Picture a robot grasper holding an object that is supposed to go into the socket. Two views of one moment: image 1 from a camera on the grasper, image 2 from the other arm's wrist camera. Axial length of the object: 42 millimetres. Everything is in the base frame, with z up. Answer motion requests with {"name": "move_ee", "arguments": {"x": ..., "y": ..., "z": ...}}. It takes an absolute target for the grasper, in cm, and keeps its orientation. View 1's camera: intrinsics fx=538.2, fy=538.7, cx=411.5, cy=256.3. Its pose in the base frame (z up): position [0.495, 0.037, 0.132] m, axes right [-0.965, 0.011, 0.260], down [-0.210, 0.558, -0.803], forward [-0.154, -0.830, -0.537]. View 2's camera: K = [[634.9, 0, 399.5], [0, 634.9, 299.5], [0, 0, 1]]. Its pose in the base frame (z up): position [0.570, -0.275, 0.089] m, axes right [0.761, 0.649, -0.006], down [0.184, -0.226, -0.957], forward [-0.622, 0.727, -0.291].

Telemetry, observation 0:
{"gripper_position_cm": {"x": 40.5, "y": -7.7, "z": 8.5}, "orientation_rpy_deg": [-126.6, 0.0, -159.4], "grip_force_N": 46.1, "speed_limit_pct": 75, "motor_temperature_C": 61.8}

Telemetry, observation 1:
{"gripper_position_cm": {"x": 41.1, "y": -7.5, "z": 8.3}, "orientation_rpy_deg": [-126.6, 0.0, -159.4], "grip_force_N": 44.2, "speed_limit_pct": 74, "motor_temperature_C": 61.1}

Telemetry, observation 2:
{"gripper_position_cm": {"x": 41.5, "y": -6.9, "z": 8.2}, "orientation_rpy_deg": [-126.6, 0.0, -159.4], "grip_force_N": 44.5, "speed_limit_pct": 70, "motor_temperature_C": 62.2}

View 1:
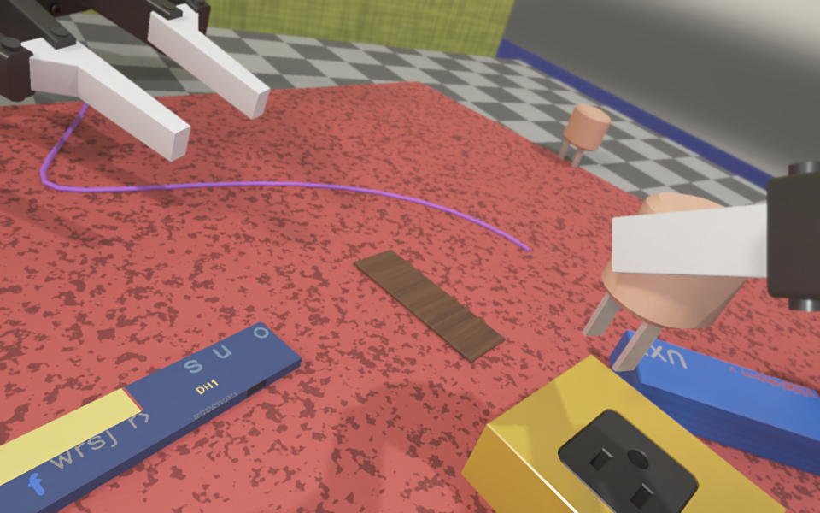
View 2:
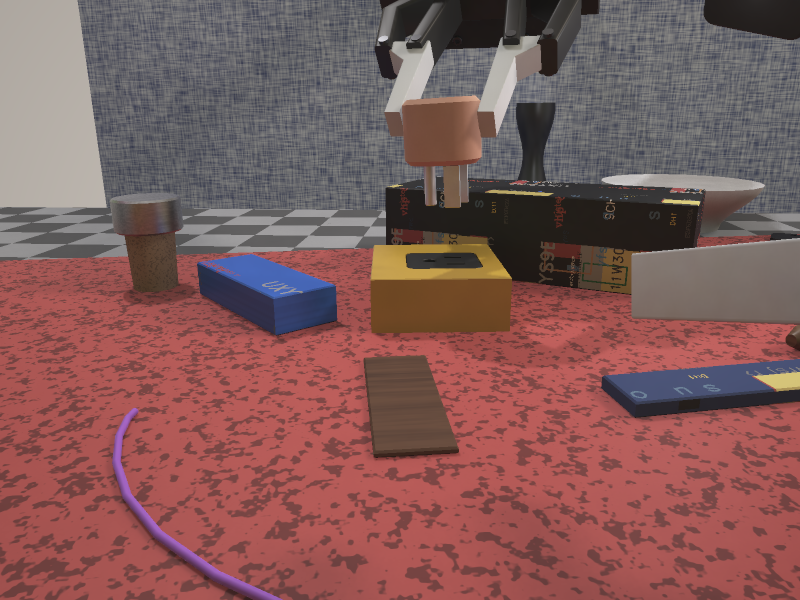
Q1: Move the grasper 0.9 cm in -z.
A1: {"name": "move_ee", "arguments": {"x": 41.5, "y": -6.9, "z": 7.3}}

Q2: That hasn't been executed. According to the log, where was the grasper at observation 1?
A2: {"x": 41.1, "y": -7.5, "z": 8.3}

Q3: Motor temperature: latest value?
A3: 62.2 C
